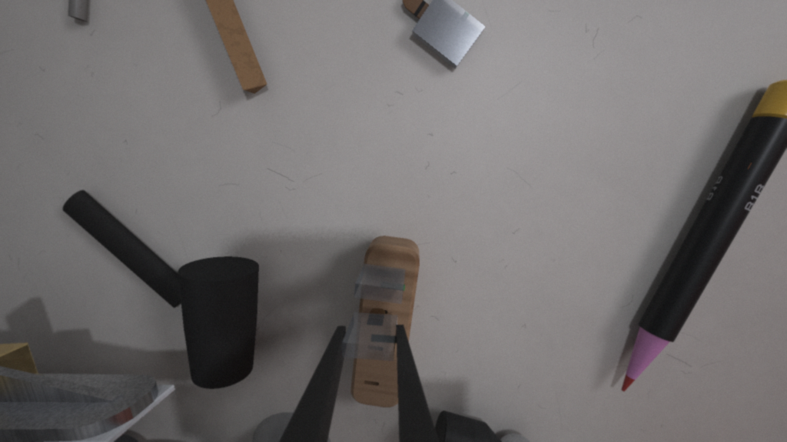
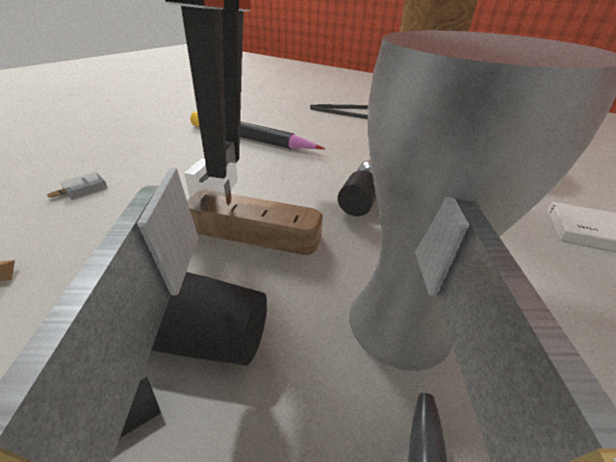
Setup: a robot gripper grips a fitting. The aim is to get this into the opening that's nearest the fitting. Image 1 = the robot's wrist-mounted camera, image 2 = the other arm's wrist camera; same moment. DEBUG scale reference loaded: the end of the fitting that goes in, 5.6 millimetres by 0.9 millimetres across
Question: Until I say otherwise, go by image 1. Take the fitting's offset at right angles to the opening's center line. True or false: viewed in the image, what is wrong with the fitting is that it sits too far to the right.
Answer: False
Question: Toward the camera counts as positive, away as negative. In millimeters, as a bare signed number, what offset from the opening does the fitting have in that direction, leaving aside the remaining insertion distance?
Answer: 1.9
